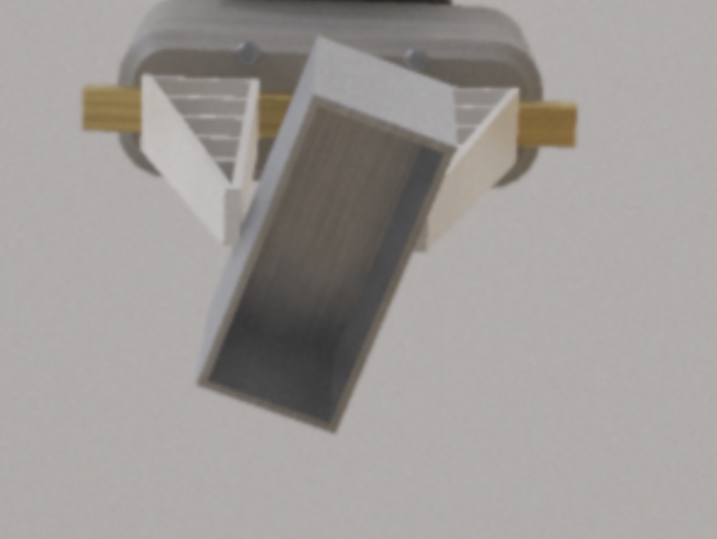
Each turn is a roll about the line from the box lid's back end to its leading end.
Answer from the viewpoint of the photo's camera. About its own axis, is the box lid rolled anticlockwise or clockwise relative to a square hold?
clockwise
